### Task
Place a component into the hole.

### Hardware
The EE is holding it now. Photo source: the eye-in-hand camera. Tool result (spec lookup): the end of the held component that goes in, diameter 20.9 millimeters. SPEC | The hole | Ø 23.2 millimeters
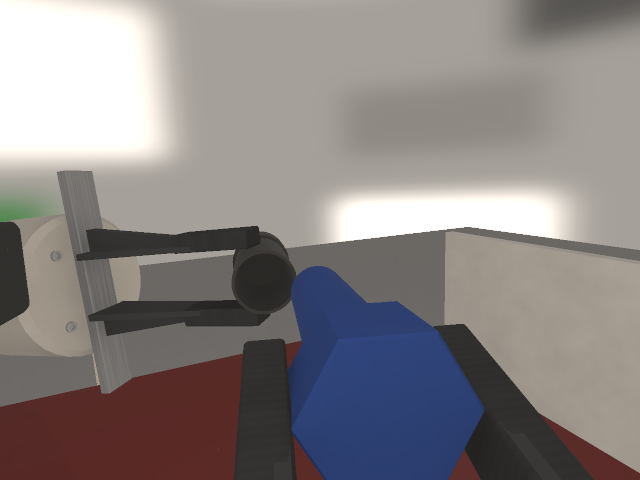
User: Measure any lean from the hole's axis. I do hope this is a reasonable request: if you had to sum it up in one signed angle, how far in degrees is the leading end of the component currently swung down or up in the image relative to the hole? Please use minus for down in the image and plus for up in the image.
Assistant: -2°

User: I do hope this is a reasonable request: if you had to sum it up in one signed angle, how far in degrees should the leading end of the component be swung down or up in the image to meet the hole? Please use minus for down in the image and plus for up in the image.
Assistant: +2°

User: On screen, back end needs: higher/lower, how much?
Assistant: Lower, 2°

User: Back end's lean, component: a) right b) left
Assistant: b

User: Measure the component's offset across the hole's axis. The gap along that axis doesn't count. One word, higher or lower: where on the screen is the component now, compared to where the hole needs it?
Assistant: lower

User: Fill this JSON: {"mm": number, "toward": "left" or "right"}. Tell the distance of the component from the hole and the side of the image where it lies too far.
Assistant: {"mm": 20, "toward": "right"}

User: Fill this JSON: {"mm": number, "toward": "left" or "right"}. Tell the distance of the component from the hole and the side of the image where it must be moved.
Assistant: {"mm": 20, "toward": "left"}

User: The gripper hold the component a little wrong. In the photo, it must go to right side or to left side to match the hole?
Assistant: Left side
